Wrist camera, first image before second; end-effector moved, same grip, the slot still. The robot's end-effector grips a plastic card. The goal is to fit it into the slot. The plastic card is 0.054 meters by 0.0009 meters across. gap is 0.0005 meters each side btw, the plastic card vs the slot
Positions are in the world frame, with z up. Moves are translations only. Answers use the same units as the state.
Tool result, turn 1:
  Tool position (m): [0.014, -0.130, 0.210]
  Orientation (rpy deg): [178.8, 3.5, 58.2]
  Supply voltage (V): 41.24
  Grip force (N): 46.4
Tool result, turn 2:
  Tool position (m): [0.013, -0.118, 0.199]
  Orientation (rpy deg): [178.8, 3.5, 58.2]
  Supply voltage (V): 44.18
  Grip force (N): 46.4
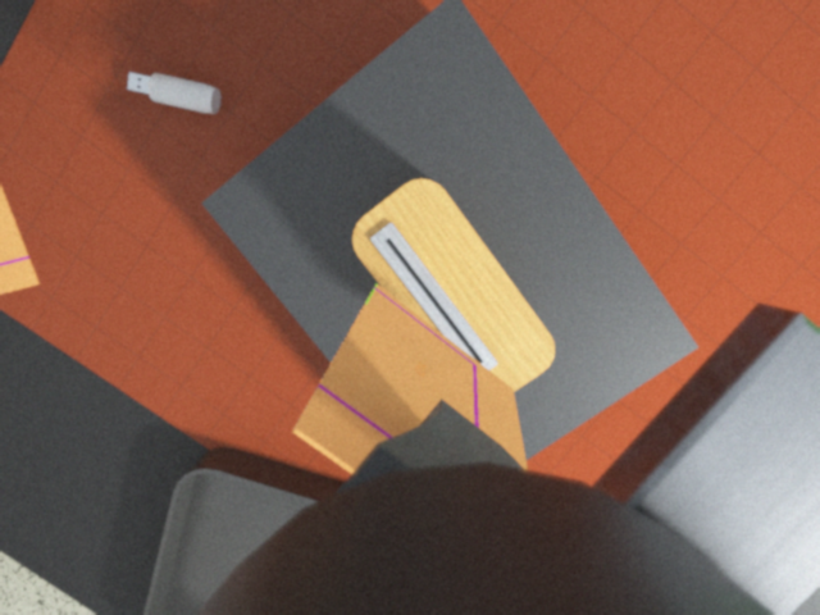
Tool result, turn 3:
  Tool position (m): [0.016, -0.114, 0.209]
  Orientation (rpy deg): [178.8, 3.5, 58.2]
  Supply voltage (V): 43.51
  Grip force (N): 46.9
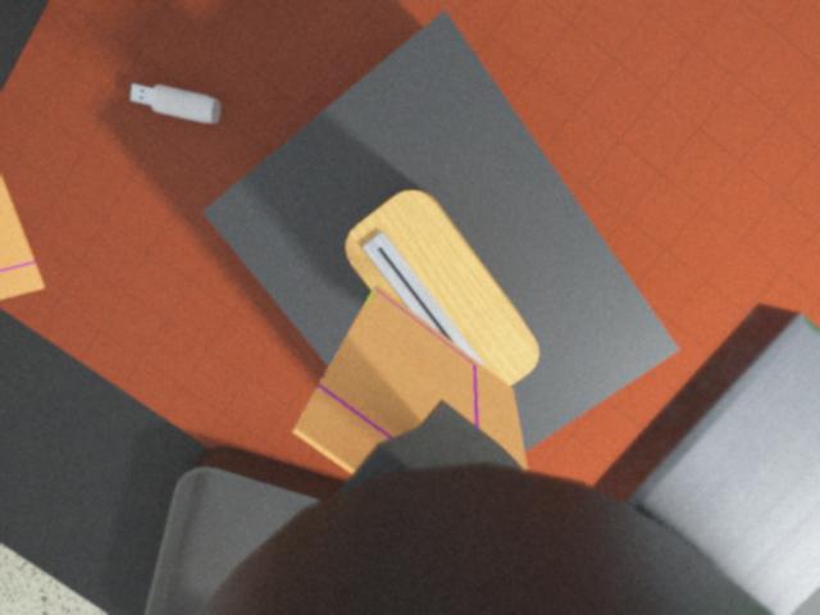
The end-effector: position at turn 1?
[0.014, -0.130, 0.210]
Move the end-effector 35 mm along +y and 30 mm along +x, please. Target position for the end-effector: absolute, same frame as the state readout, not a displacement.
[0.046, -0.079, 0.209]
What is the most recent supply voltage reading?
43.51 V
